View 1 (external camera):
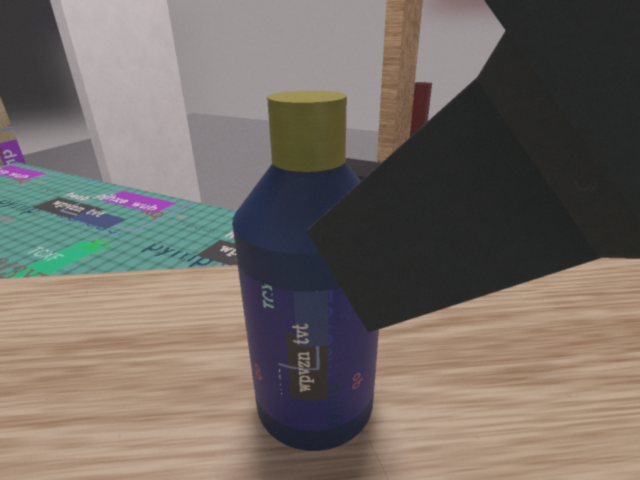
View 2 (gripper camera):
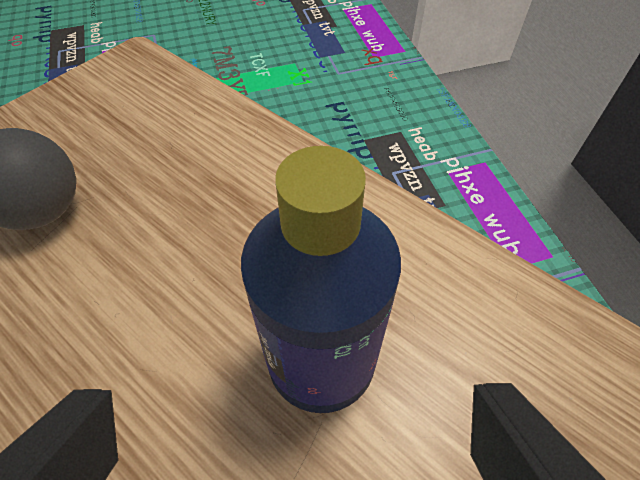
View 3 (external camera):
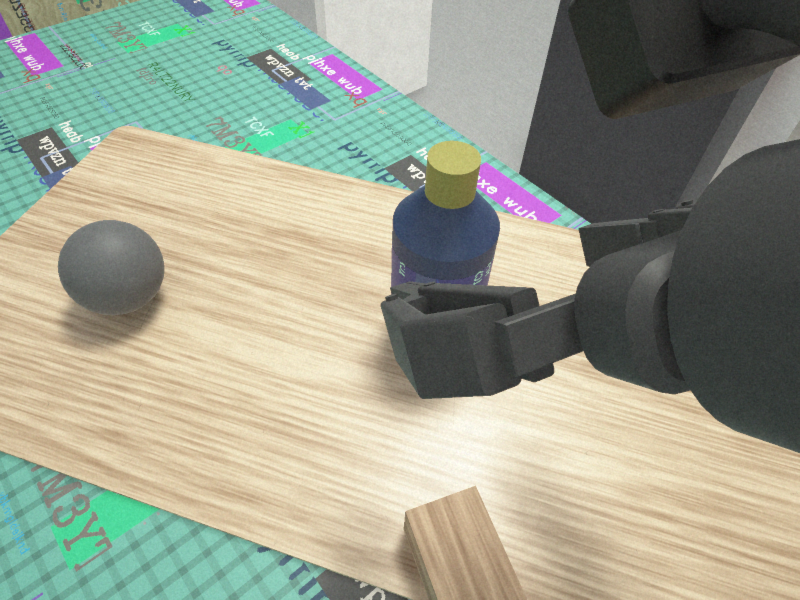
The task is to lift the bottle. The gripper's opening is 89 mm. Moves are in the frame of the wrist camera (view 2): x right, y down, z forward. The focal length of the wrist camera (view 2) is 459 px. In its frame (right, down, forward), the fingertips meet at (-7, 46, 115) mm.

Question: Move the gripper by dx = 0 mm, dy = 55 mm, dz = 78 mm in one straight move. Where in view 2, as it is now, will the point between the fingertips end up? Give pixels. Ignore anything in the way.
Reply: (305, 478)

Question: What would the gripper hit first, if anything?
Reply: Nothing
